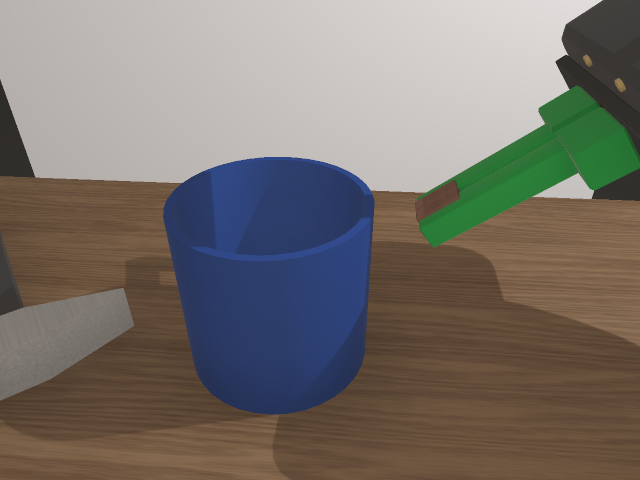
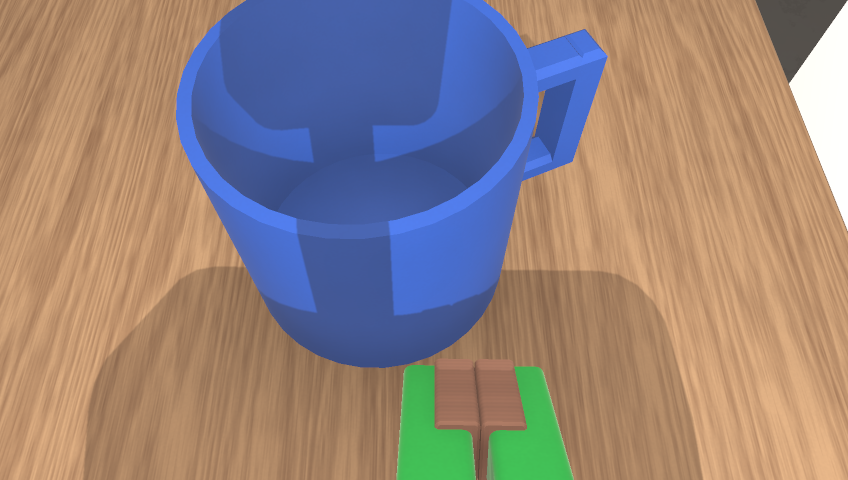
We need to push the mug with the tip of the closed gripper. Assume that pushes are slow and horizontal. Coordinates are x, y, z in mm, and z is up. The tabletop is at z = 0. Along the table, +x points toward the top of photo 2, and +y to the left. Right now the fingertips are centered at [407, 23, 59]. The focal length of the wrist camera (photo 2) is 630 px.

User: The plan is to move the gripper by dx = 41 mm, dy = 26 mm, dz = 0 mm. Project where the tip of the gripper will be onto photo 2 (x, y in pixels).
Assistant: [362, 227]

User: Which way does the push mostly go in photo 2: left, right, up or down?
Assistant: up

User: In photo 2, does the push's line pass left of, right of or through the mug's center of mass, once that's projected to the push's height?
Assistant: Left of it

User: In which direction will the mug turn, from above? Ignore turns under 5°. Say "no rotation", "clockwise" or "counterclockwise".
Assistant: clockwise
